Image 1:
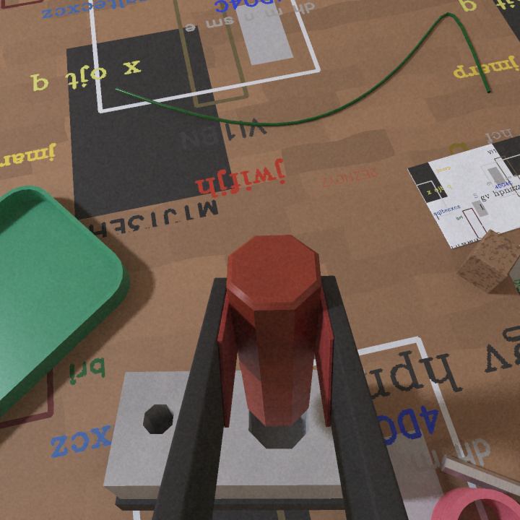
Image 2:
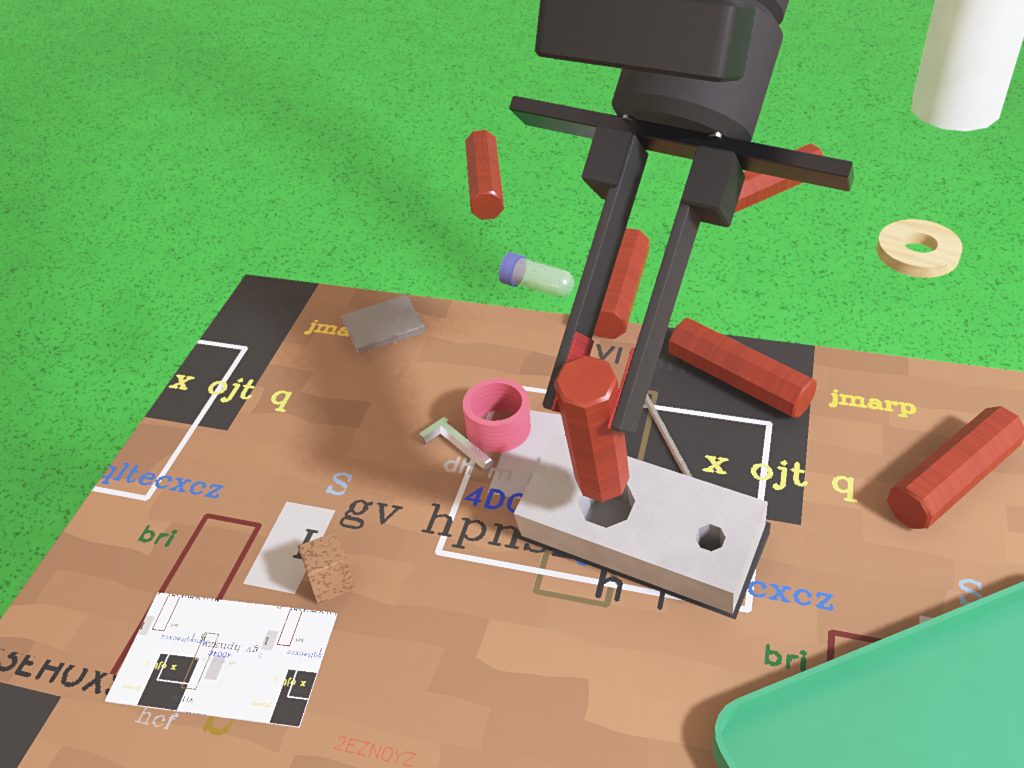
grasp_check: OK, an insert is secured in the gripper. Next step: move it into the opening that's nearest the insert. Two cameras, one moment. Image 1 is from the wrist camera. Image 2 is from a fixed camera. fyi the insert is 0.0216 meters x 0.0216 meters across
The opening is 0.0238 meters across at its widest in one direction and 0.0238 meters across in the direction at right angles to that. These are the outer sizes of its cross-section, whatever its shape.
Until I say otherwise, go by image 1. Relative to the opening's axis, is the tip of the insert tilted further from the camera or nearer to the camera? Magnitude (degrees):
0°
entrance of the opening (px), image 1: x=278, y=417
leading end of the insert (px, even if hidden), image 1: x=278, y=397
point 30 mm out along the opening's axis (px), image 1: x=278, y=387
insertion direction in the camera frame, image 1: [0.04, 0.61, 0.79]
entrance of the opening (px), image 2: x=606, y=501
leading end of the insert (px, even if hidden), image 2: x=602, y=479
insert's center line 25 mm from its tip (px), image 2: x=597, y=450
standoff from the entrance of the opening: 21.4 mm
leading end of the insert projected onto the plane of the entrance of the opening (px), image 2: x=606, y=501
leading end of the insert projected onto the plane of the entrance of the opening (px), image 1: x=278, y=417

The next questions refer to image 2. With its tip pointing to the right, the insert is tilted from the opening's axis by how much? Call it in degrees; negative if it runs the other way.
0
